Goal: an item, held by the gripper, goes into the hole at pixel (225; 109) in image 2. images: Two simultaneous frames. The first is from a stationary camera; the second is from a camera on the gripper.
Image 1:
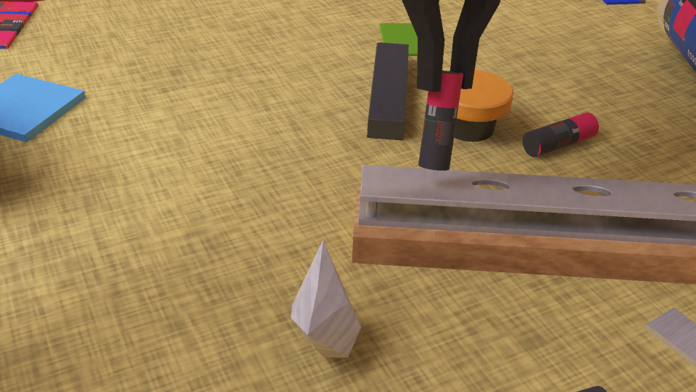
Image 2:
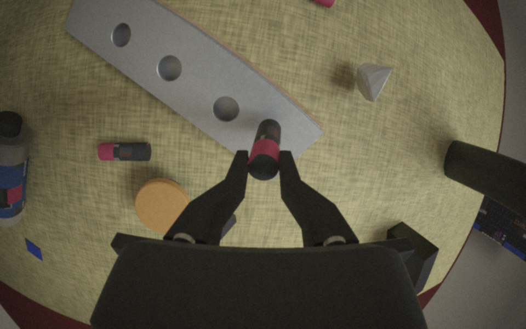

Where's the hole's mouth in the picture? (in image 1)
(490, 184)

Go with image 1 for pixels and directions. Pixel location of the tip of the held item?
(433, 166)

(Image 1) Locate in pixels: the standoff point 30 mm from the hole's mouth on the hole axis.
(497, 122)

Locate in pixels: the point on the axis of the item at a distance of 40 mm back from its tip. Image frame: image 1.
(445, 80)

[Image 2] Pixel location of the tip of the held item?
(269, 129)

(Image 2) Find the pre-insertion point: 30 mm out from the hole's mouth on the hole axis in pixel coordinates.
(215, 126)

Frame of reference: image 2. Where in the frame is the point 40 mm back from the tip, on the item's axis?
(263, 163)

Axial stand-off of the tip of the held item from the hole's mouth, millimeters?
10 mm

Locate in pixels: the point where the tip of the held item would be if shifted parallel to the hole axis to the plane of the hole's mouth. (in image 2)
(269, 123)

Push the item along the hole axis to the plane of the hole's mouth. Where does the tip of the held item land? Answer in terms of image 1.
(432, 187)

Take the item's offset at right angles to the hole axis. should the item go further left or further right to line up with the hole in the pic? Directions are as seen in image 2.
further left

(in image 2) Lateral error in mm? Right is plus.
31 mm

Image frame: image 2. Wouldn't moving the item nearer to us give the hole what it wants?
Yes

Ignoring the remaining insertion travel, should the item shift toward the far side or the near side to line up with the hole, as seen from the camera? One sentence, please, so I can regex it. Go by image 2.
It should shift toward the near side.

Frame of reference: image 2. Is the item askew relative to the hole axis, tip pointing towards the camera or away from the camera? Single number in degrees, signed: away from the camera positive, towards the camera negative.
-1

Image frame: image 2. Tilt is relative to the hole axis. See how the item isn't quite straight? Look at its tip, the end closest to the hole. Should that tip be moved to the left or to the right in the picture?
Left

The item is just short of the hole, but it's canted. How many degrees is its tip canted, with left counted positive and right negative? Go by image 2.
-4°
